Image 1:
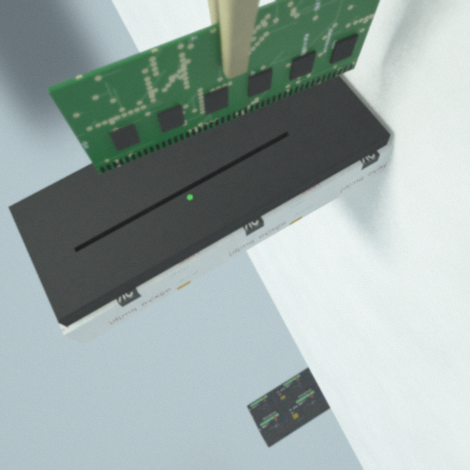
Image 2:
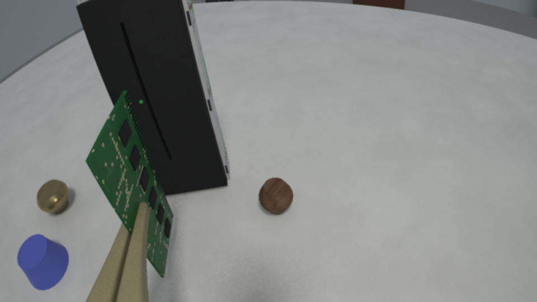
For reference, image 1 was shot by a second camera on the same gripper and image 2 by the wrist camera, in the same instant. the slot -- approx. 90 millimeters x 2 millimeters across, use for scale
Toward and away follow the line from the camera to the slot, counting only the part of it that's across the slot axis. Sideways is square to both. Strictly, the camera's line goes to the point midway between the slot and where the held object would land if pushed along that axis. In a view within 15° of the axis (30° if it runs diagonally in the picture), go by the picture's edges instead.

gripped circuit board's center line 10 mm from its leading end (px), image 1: (230,99)
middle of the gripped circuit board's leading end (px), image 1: (230,117)
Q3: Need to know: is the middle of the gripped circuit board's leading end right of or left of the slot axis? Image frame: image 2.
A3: right
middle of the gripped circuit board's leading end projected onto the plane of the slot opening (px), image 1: (237,162)
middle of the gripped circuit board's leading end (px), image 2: (151,164)
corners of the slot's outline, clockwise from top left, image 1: (78,245), (283,133), (286,137), (80,250)
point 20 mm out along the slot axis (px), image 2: (140,121)
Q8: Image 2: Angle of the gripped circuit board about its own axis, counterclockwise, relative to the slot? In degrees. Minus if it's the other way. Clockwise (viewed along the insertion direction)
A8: -5
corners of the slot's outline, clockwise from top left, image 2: (120,26), (124,25), (172,158), (168,158)
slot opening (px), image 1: (185,189)
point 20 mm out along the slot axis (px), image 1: (174,161)
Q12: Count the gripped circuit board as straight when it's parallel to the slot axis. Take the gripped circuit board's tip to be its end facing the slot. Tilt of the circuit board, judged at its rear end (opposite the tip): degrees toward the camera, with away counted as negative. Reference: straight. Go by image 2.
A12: -5°
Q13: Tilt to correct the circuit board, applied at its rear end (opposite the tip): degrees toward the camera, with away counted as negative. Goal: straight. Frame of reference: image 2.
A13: 5°
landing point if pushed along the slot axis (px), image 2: (158,131)
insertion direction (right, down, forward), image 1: [0.07, 0.37, 0.93]
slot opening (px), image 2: (147,100)
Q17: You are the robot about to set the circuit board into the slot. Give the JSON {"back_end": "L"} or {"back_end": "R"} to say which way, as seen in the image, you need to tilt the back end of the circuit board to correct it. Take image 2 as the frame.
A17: {"back_end": "R"}
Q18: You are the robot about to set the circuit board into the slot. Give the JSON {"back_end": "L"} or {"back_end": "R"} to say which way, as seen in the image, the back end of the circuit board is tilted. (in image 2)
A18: {"back_end": "L"}
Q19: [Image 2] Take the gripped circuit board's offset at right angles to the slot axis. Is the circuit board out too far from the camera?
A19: Yes
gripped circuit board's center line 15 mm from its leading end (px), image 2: (145,187)
